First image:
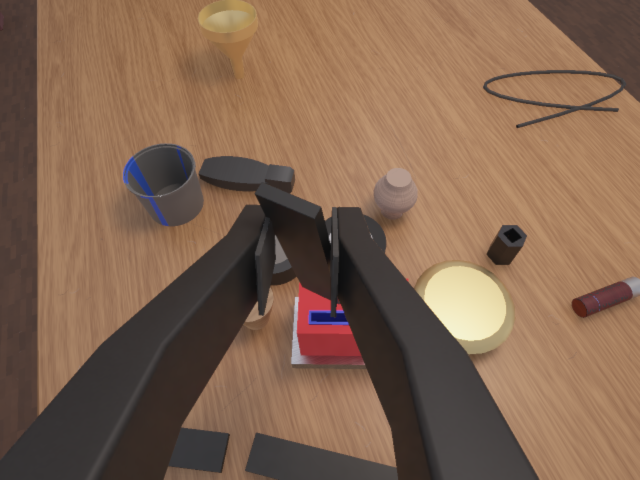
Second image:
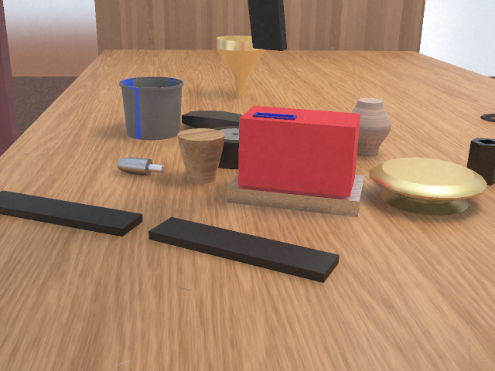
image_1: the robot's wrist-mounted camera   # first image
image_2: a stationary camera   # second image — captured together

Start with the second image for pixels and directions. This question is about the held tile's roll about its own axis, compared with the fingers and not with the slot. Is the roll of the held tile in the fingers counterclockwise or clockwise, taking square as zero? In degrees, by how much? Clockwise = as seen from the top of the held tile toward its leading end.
clockwise, 27°
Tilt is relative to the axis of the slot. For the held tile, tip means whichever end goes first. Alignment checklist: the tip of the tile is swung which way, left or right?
right
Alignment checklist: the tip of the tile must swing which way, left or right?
left
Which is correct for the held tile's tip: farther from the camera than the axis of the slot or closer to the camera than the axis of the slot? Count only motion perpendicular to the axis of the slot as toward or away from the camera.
closer
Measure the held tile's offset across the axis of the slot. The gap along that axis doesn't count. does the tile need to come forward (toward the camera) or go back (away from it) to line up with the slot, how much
back, 1.1 mm
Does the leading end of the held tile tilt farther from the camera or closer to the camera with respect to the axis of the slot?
farther
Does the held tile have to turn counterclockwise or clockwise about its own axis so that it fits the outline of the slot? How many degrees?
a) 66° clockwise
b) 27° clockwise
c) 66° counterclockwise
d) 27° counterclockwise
d
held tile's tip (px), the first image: (322, 292)
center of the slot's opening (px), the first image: (330, 317)
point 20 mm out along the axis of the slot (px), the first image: (330, 303)
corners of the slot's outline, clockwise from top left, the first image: (311, 312), (349, 313), (349, 322), (310, 321)
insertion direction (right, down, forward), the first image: [0.00, 0.53, 0.85]
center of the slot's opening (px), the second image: (274, 115)
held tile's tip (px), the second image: (269, 48)
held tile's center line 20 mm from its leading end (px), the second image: (266, 12)
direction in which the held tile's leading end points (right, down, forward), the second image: [0.11, 0.89, 0.45]
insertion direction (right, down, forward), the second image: [-0.02, 0.94, 0.34]
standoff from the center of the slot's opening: 38.5 mm
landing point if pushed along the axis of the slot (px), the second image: (267, 115)
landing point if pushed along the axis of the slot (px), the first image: (323, 320)
